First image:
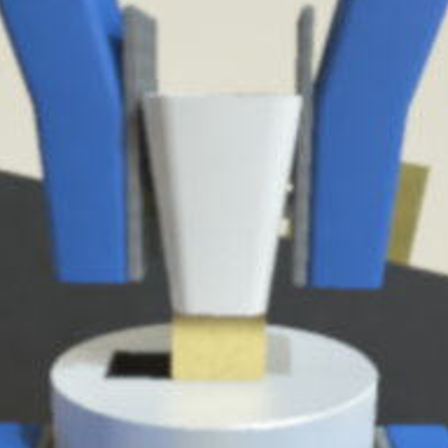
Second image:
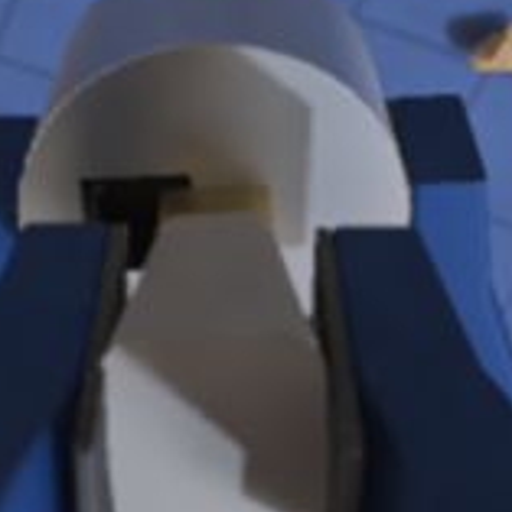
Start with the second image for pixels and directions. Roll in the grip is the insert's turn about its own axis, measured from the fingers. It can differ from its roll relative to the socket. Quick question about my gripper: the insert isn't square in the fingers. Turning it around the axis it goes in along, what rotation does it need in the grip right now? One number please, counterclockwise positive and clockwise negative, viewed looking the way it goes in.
-4°
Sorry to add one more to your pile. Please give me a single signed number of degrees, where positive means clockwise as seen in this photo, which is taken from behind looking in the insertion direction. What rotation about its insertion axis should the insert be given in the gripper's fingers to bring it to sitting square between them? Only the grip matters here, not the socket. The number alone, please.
4
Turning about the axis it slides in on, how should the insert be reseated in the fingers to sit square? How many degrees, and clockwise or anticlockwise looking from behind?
4 degrees clockwise
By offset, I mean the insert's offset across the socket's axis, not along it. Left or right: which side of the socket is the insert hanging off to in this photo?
right
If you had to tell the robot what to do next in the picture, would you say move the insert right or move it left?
I'd say move it left.
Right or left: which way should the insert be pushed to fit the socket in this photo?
It should be pushed to the left.
